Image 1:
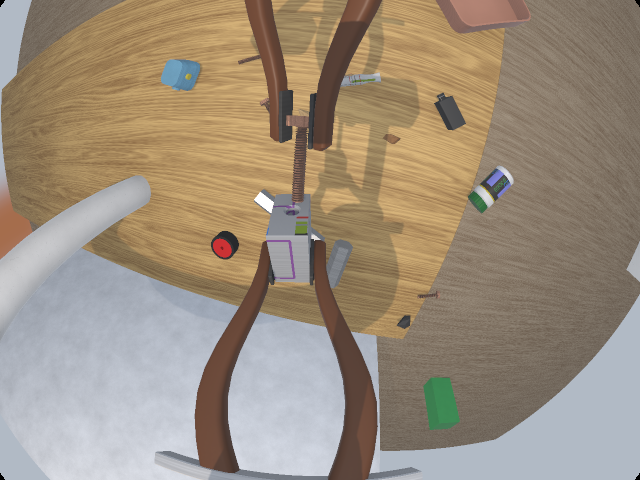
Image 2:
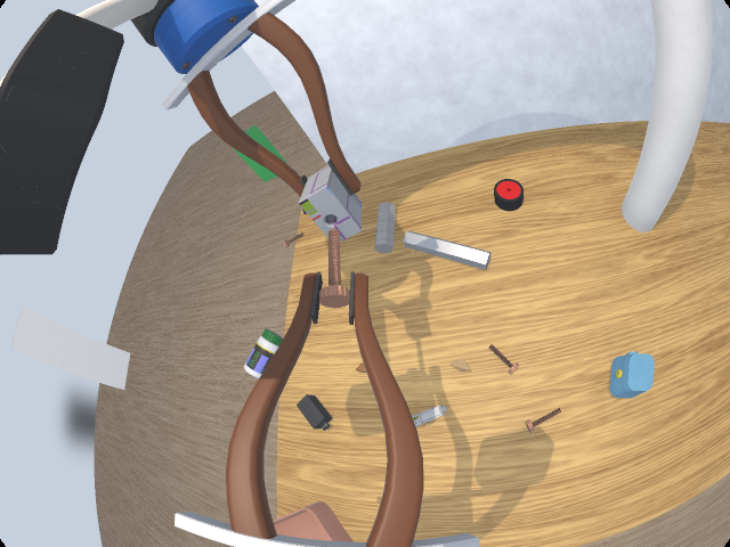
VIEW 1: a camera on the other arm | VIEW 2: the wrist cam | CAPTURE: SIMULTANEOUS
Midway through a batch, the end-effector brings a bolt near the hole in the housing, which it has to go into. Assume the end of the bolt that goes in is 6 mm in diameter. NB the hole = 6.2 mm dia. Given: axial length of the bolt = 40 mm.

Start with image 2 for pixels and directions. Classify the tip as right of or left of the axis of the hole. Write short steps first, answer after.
Tip at [334, 231], hole at [331, 220]
Gap along the axis ≈ 1.1 mm
Pushed straight in, it lands at [334, 230]
Its miss has a component of 4.7 px right
Scale that way ≈ 1.93 px/mm
Offset = 4.7 / 1.93 = 2.4 mm
=> Right
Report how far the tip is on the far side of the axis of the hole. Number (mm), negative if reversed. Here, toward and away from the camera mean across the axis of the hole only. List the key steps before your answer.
Image 2: tip at [334, 231], hole at [331, 220]
Image 1: tip at [297, 200], hole at [292, 210]
Let g be the gap along the axis, d the offset away from image 2's camera, and s the offset to the right in image 2
s ≈ 2.4 mm
In image 2 it looks 5.4 mm out along the axis: 0.55 g + 0.84 d - 0.01 s = 5.4
In image 1 it looks 4.2 mm out along the axis: 0.8 g + 0.38 d + 0.46 s = 4.2
Solving: g = 1.2 mm, d = 5.7 mm
=> 5.7
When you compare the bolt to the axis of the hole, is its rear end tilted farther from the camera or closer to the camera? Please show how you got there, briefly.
Tip at [334, 231]
30 mm back along its center line: [334, 282]
If it were straight, that would be at [328, 271]
The difference has a component of 12.2 px farther from the camera
At about 1.58 px/mm, that's 12.2 / 1.58 = 7.7 mm
Its rear end leans asin(7.7 / 30) = 15° that way, so its tip points closer to the camera
=> Farther
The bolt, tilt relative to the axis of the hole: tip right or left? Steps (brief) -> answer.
Tip at [334, 231]
30 mm back along its center line: [334, 282]
If it were straight, that would be at [328, 271]
The difference has a component of 8.0 px right
At about 2.21 px/mm, that's 8.0 / 2.21 = 3.6 mm
Its rear end leans asin(3.6 / 30) = 7° that way, so its tip points left
=> Left
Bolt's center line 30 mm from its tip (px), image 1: [301, 137]
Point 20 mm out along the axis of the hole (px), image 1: [289, 171]
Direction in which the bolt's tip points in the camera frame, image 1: [-0.08, 0.88, 0.47]
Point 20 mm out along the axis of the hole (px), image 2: [327, 244]
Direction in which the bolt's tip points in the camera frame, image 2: [-0.07, -0.86, 0.51]
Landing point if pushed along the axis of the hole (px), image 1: [297, 202]
